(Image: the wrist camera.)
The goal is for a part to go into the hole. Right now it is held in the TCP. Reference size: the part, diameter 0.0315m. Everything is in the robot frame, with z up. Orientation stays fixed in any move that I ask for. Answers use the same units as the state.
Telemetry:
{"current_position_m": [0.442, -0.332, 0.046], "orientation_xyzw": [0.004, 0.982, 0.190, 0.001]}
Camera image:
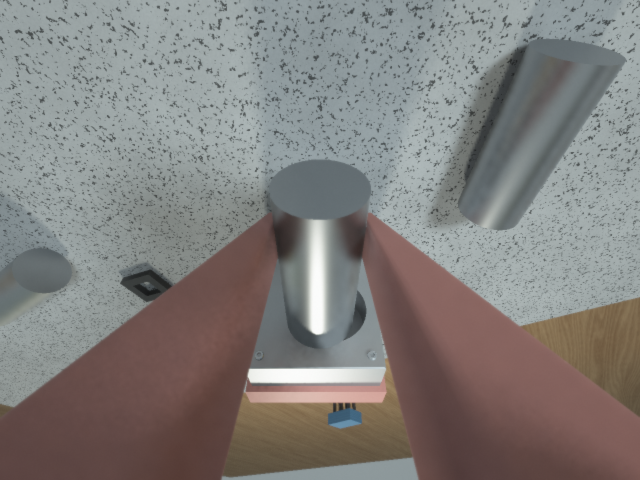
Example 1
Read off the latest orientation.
[0.004, 0.982, 0.190, 0.001]
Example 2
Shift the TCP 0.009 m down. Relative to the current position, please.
[0.000, 0.000, -0.009]
